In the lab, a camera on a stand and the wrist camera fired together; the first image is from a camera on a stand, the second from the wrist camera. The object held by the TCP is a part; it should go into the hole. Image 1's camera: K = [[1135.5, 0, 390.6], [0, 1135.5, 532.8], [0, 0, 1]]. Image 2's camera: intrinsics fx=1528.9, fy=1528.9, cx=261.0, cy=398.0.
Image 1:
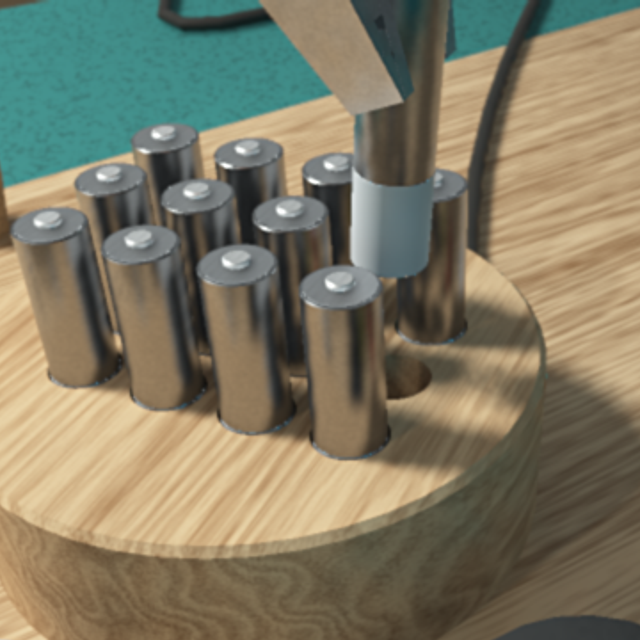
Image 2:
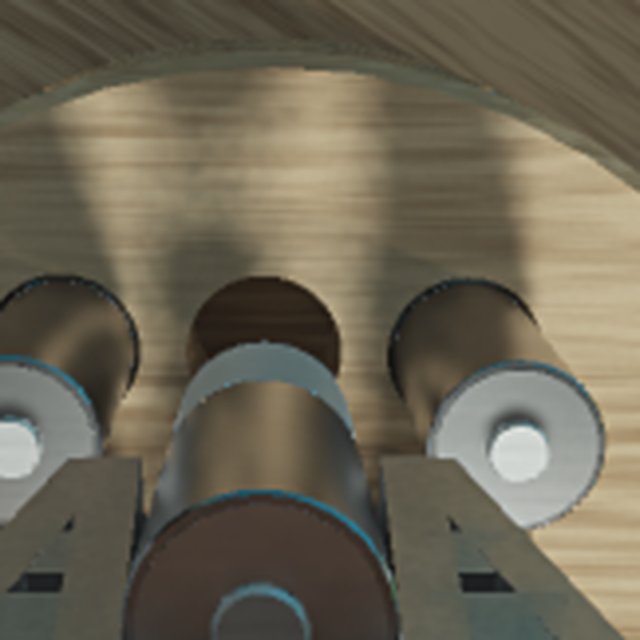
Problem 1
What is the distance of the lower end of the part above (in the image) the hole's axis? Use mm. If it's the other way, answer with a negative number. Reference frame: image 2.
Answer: 0.0
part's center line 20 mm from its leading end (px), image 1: [394, 156]
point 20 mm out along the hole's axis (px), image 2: [264, 406]
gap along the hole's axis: 26.4 mm
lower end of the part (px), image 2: [264, 427]
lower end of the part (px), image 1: [389, 258]
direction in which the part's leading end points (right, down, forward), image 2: [0.01, -0.19, 0.98]
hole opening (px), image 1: [393, 376]
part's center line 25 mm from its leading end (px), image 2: [262, 503]
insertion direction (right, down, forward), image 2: [0.00, -0.26, 0.97]
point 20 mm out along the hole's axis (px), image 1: [390, 289]
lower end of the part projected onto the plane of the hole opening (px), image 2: [263, 352]
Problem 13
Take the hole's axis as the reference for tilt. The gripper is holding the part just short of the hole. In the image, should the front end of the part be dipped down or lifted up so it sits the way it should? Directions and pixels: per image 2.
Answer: up
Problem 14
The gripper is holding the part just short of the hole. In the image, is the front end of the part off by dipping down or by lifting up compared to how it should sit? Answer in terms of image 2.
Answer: down
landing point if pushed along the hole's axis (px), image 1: [393, 376]
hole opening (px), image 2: [264, 352]
